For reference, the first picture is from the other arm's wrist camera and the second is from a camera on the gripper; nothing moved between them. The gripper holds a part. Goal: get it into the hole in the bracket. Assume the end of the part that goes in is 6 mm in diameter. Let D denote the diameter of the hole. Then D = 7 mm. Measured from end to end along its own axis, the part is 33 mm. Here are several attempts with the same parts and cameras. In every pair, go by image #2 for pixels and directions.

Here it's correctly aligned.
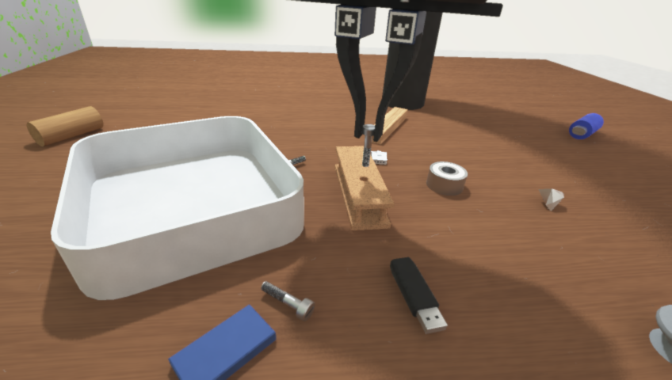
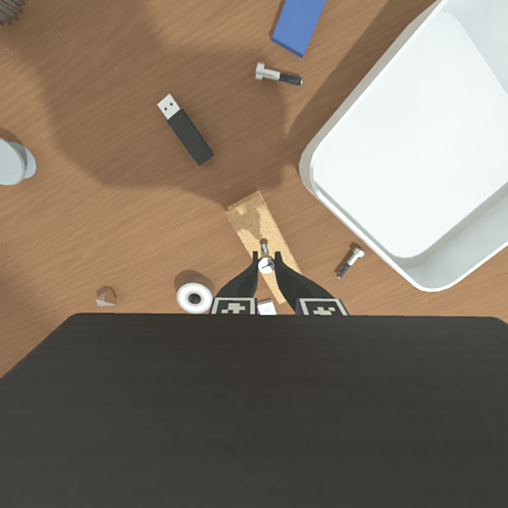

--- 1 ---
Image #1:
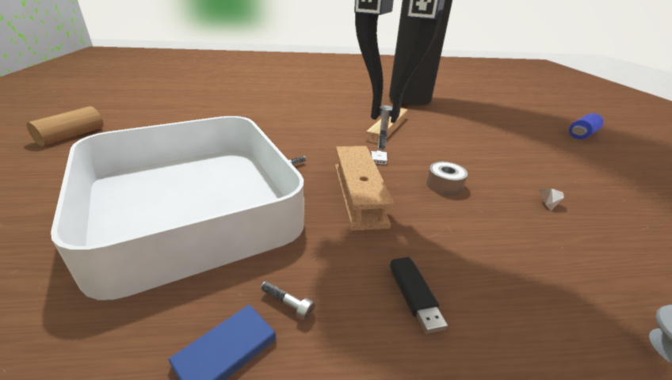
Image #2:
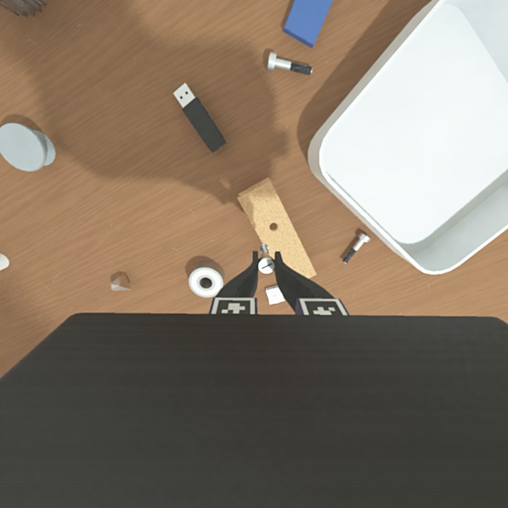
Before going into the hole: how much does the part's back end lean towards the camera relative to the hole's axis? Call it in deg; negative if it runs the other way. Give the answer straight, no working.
-0.8

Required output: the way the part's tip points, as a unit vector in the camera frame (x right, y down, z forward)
[-0.02, -0.41, 0.91]

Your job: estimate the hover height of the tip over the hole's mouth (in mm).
25.1

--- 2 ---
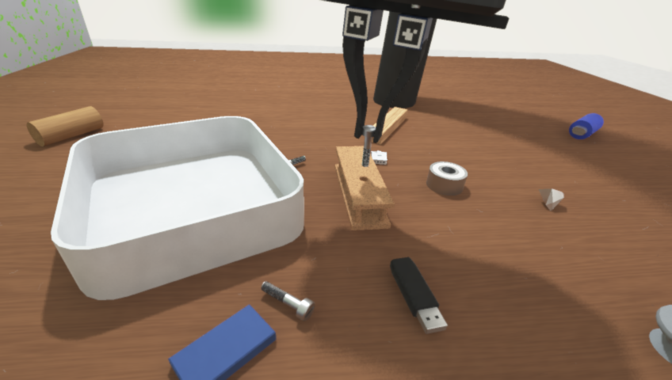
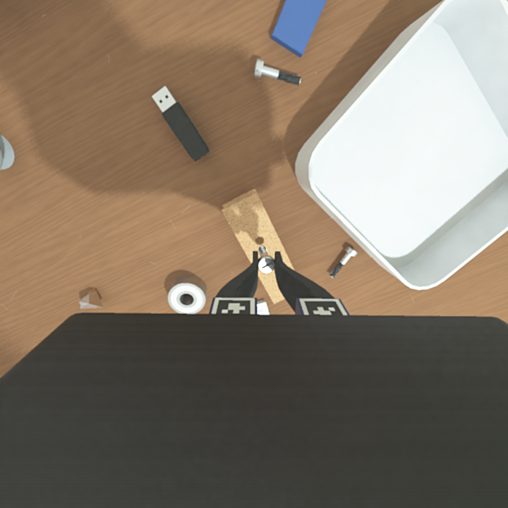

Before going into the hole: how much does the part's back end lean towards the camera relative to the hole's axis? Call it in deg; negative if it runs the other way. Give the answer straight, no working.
2.0

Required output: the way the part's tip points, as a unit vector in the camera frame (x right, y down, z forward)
[-0.06, -0.35, 0.94]

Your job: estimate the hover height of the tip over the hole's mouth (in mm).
10.5
